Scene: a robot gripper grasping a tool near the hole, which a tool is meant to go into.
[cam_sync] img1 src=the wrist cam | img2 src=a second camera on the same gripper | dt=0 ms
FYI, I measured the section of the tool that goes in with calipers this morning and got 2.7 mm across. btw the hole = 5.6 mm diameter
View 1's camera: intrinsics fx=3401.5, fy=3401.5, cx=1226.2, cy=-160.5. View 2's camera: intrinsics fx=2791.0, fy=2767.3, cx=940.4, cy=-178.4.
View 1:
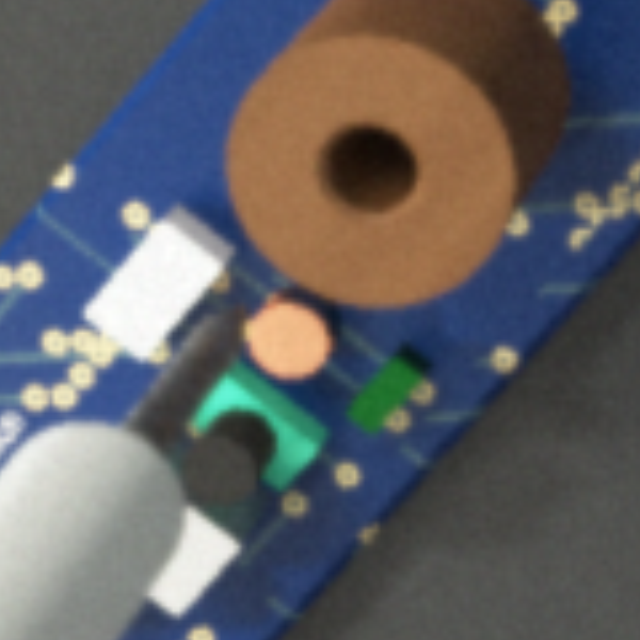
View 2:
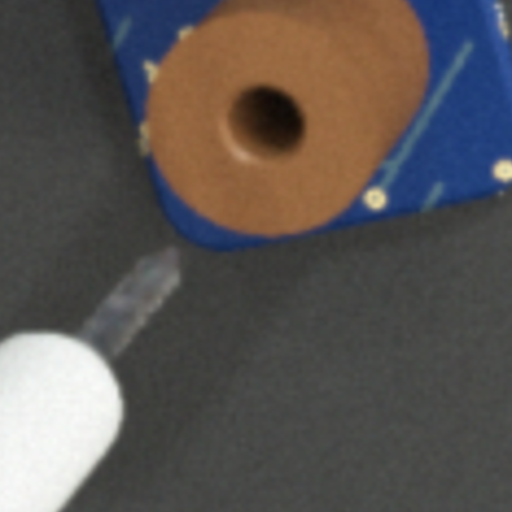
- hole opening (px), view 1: x=370, y=172
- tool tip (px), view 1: x=243, y=308
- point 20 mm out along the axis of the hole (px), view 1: x=274, y=299
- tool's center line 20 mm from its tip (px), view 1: x=121, y=471
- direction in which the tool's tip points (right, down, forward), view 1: [0.01, -0.26, 0.97]
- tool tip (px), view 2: x=177, y=250
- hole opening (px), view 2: x=262, y=125
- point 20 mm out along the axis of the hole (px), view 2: x=179, y=219
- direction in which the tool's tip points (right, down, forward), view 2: [0.05, -0.22, 0.97]
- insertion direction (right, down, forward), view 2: [0.04, -0.22, 0.98]
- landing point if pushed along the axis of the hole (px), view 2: x=279, y=131
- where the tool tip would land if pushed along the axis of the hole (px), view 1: x=364, y=152
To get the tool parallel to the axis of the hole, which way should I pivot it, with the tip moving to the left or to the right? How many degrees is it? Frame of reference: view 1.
0°
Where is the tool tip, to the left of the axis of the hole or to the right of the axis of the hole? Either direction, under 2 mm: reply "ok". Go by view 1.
ok
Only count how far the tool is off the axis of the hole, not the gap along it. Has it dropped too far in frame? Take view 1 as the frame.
No
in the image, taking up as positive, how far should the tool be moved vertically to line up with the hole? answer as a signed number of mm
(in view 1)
-1.3 mm
